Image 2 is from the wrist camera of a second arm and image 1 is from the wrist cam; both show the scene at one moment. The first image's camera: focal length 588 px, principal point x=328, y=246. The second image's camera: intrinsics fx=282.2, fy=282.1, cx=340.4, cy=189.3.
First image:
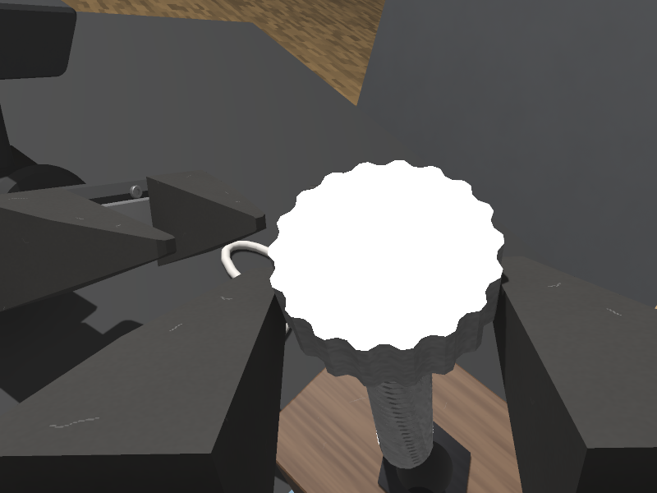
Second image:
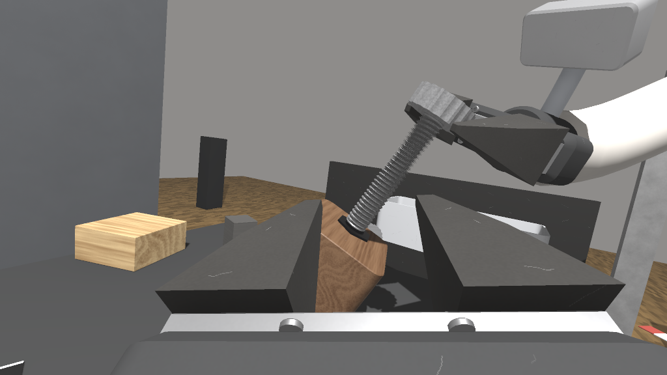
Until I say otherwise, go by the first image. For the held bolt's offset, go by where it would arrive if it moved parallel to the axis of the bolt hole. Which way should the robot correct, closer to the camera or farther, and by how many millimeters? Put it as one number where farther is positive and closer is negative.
-5.5 mm
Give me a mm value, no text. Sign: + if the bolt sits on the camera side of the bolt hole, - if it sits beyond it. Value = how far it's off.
-5.5
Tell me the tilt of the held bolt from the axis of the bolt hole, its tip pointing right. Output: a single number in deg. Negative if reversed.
+2
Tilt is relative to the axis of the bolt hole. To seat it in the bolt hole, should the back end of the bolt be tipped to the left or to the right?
right
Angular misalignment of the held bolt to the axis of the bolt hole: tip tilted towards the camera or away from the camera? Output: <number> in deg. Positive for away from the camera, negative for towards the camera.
-1
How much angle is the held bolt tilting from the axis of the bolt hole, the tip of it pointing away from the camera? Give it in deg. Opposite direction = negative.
-1
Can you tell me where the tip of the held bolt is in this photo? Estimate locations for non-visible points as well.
x=405, y=442
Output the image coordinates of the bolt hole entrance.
x=424, y=467
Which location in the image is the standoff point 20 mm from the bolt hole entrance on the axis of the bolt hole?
x=426, y=446
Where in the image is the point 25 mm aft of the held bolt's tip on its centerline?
x=402, y=410
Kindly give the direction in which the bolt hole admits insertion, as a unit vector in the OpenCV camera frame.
[0.10, 0.57, 0.81]
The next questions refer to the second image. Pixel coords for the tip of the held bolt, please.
x=355, y=224
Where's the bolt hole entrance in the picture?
x=354, y=227
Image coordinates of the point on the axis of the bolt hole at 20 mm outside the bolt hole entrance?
x=371, y=204
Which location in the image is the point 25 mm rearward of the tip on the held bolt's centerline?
x=376, y=195
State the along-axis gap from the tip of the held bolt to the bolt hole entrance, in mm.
4.1
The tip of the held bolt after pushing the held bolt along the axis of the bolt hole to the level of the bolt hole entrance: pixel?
x=351, y=229
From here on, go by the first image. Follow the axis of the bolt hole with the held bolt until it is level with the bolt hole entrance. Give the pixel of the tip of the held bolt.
x=405, y=446
